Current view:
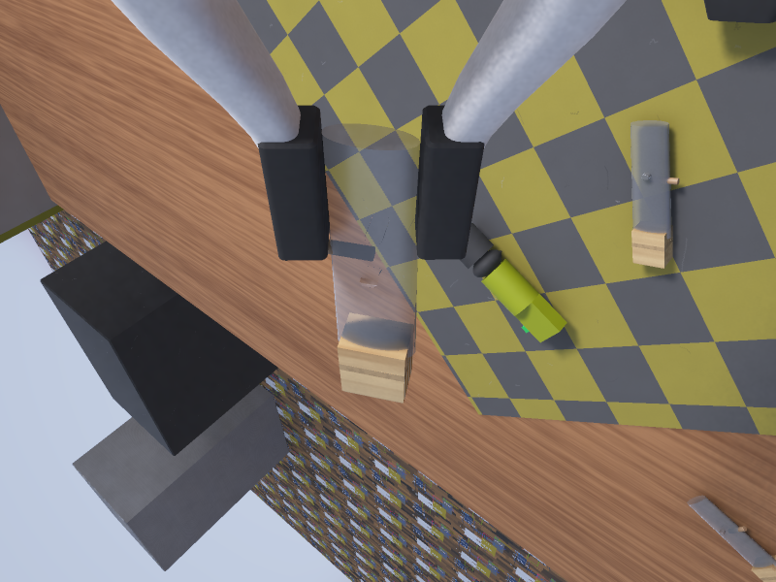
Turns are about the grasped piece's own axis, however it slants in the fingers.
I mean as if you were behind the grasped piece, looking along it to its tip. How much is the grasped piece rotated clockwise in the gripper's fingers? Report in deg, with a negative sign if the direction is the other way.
+15
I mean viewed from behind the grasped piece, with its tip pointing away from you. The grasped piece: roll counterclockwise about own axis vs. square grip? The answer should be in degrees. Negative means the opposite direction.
-15
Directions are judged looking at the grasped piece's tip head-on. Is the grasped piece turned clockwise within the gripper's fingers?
No
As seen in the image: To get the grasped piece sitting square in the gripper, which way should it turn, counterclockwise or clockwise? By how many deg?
Counterclockwise, 15°
